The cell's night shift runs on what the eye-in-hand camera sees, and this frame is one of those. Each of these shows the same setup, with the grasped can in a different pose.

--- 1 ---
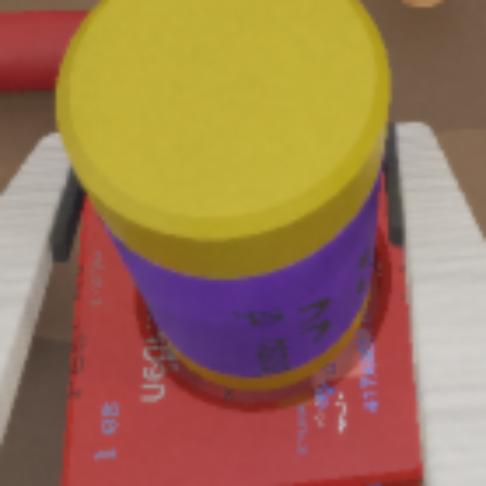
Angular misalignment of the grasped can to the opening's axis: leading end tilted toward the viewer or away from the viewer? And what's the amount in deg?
0.0°
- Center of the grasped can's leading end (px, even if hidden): (264, 282)

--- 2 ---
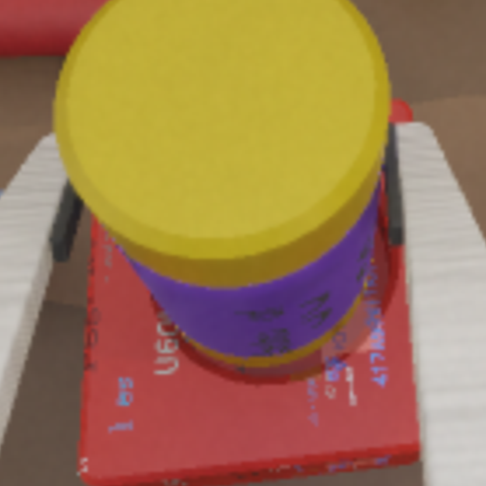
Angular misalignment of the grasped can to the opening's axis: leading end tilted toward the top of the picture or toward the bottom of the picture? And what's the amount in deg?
0.0°
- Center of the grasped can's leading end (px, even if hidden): (266, 259)

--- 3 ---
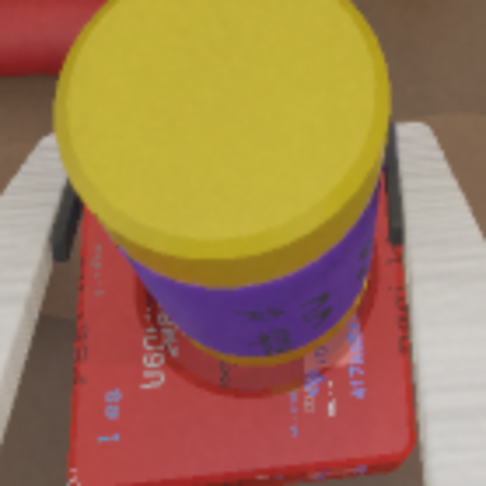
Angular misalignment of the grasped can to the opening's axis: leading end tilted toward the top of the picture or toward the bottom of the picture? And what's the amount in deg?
0.0°
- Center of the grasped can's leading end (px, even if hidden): (266, 259)

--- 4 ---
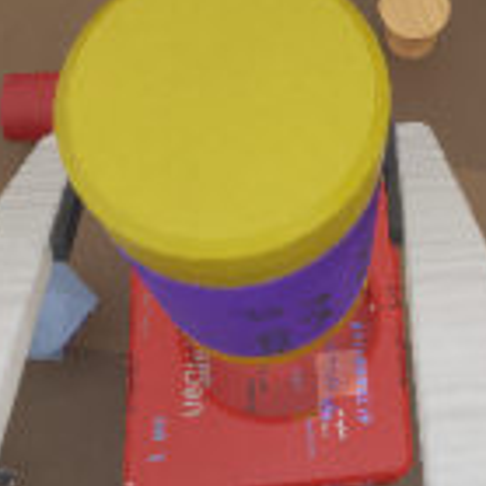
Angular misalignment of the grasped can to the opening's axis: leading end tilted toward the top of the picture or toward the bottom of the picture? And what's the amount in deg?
0.0°
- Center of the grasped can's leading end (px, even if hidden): (266, 259)

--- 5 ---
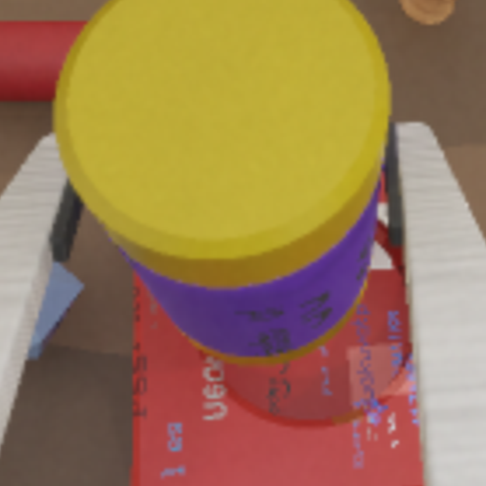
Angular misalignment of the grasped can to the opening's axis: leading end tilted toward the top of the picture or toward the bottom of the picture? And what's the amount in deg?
Up, 2.2°
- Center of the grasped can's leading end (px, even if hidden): (266, 259)

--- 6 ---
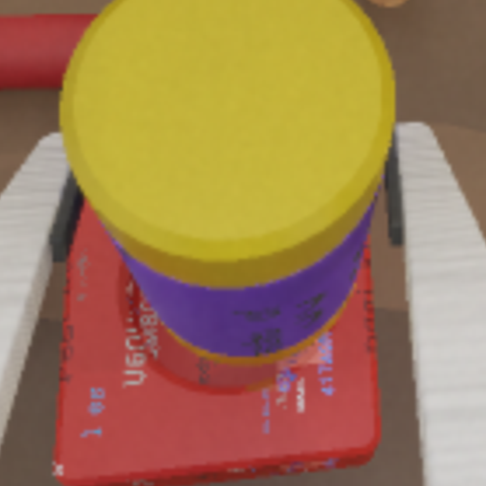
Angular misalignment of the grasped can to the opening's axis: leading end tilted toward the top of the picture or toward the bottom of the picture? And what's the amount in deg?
0.0°
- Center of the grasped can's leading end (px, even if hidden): (254, 258)

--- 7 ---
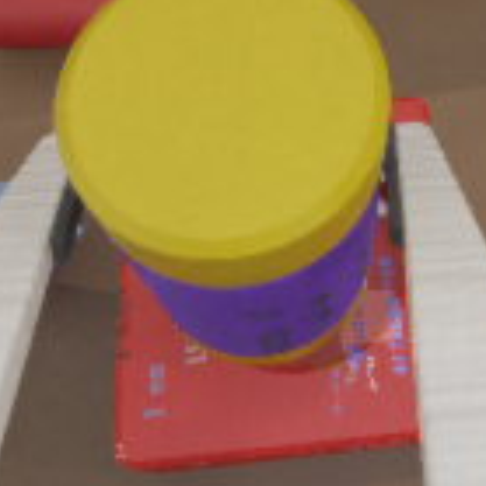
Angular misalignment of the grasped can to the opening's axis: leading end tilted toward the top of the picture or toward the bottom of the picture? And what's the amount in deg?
Down, 2.2°
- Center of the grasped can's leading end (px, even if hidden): (266, 259)

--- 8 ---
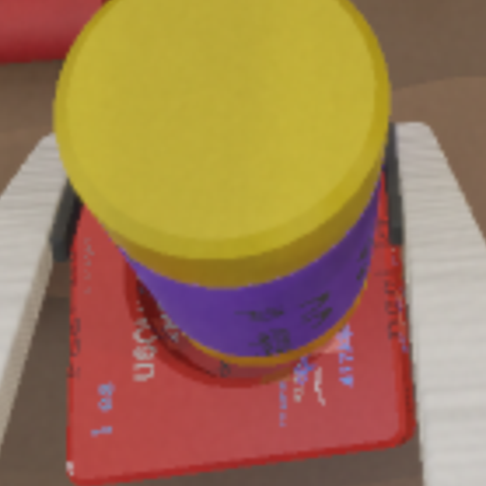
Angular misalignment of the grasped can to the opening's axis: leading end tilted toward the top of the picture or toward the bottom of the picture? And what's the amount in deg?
Down, 5.1°
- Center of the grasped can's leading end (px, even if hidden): (266, 259)
